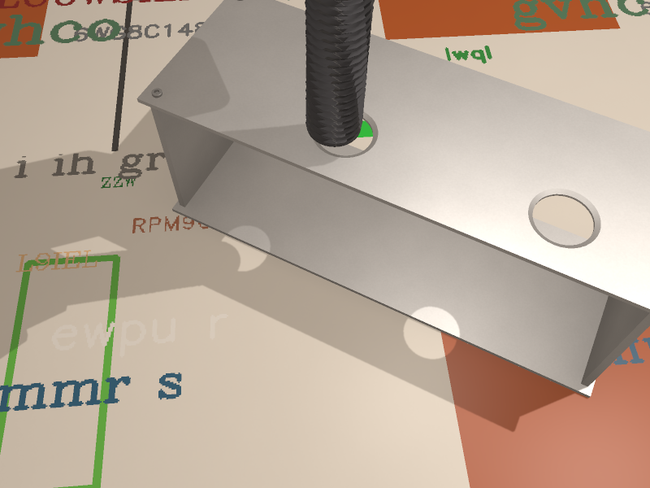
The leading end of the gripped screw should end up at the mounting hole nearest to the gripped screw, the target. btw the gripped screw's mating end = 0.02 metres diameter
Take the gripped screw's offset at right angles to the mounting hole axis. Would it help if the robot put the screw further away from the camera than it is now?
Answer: Yes
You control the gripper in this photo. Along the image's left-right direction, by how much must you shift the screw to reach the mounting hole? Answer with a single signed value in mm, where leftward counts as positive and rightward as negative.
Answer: -4 mm
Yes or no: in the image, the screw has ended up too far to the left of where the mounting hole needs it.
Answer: Yes
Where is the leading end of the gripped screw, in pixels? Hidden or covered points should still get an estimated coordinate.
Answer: [333, 126]
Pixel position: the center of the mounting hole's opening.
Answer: [344, 131]
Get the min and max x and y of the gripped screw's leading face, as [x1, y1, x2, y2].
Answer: [308, 107, 359, 146]
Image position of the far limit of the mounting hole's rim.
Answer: [345, 110]
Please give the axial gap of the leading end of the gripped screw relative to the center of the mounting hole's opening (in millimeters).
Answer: 8
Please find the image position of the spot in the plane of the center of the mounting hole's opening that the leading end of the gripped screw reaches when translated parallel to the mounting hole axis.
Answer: [333, 142]
